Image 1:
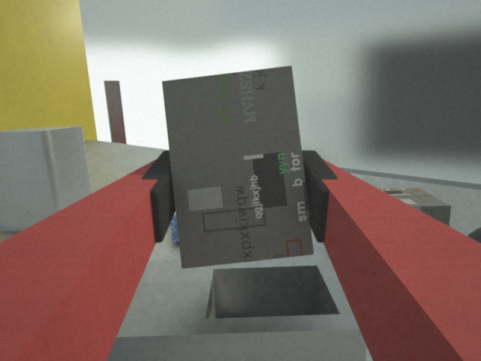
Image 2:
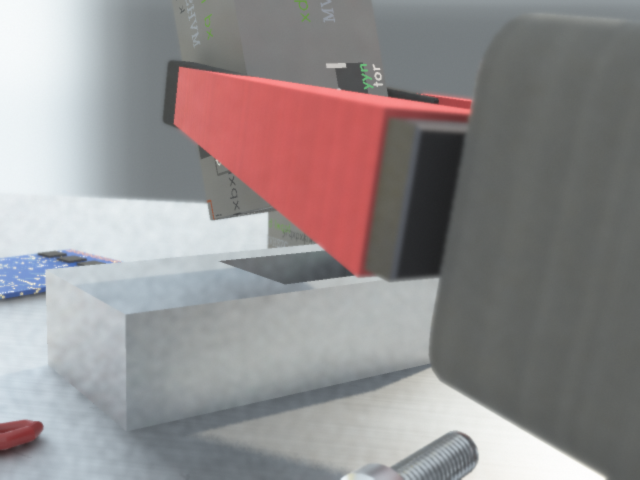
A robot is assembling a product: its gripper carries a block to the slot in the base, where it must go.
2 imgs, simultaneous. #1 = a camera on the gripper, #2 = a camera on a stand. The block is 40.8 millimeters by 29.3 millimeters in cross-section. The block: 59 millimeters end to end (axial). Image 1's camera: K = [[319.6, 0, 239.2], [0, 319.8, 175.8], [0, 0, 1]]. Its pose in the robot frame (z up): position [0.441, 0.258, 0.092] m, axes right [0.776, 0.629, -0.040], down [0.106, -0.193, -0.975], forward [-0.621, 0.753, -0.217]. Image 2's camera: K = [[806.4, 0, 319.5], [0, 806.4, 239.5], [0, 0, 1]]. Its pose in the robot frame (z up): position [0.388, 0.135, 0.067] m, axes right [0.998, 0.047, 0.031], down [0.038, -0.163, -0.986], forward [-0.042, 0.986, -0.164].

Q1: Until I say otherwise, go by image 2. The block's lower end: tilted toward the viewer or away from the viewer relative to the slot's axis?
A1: Toward
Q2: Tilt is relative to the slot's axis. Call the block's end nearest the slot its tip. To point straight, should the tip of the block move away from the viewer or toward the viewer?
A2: away
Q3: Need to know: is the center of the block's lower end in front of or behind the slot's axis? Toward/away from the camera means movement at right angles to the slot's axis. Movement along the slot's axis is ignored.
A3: In front
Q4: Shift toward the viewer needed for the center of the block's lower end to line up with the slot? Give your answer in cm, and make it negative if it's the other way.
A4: -0.73
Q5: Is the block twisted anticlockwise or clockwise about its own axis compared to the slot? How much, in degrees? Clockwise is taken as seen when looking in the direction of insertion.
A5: 0 degrees
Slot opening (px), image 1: [268, 288]
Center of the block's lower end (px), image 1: [247, 251]
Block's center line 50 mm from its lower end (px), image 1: [231, 111]
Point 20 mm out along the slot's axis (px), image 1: [267, 238]
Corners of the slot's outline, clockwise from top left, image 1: [213, 269], [316, 265], [340, 314], [205, 318]
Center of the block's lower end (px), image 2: [306, 204]
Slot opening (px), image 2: [319, 264]
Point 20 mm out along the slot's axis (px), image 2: [321, 190]
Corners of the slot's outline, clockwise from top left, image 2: [217, 261], [346, 248], [421, 267], [284, 284]
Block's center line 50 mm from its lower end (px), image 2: [273, 11]
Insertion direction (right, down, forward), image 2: [-0.03, 0.99, 0.16]
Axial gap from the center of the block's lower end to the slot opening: 1.70 cm
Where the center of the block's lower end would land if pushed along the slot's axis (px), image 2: [305, 269]
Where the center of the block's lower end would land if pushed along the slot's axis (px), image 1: [249, 295]
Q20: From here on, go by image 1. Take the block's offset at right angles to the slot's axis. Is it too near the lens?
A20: Yes
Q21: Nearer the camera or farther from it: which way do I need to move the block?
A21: Farther from it.
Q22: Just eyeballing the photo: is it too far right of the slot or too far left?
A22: It's too far left.
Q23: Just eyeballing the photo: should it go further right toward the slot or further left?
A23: It should go further right.
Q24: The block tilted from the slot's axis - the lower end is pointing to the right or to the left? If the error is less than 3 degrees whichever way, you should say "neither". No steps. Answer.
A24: Right
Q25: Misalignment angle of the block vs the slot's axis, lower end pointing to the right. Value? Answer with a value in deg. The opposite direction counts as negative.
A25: 5
